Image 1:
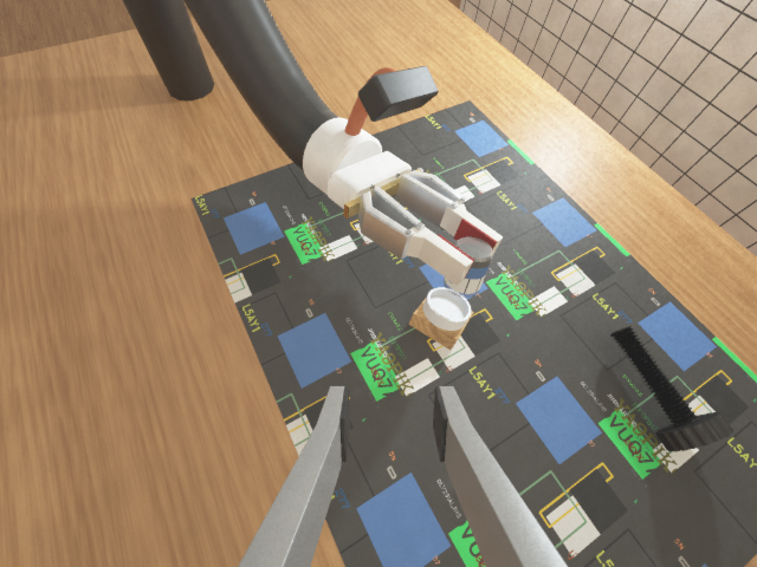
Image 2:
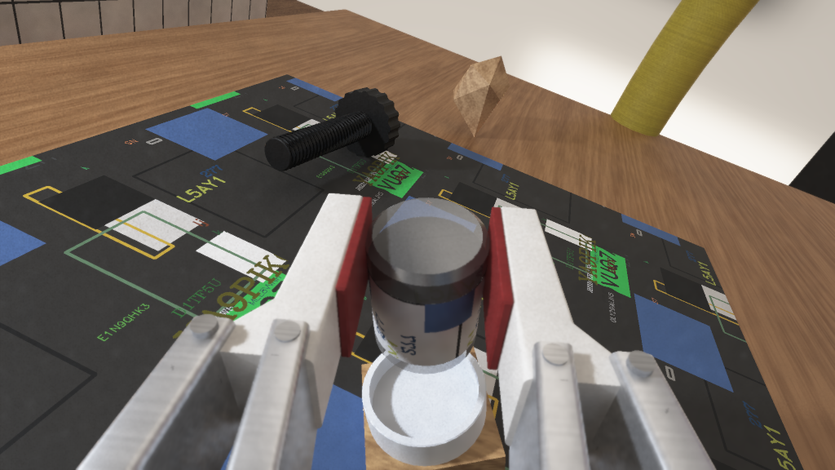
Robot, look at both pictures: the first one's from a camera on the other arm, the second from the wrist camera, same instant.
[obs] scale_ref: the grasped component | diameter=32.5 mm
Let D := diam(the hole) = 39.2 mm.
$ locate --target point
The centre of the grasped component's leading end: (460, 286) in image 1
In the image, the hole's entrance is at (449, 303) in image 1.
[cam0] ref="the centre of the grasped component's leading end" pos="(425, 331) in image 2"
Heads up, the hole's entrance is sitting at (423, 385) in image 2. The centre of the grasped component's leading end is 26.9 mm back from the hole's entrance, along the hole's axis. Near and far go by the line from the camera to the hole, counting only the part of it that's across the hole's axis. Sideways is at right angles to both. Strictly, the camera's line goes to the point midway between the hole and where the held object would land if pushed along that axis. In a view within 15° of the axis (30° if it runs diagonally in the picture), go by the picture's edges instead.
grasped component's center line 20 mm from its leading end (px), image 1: (466, 269)
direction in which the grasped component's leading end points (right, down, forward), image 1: [-0.11, 0.73, 0.68]
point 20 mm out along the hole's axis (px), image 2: (419, 349)
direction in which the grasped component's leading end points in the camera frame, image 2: [0.00, 0.73, 0.69]
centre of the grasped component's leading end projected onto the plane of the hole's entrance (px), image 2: (430, 381)
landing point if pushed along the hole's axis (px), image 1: (449, 306)
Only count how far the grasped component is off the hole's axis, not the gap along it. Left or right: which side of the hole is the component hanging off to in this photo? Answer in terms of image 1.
right
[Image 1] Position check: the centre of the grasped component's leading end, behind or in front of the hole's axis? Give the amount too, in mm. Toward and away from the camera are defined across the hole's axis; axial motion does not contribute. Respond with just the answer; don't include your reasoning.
2.9 mm in front
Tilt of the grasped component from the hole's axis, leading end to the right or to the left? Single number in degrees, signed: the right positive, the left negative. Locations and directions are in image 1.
+7
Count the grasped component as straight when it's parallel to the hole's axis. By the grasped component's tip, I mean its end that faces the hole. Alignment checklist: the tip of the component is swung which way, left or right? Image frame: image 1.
right
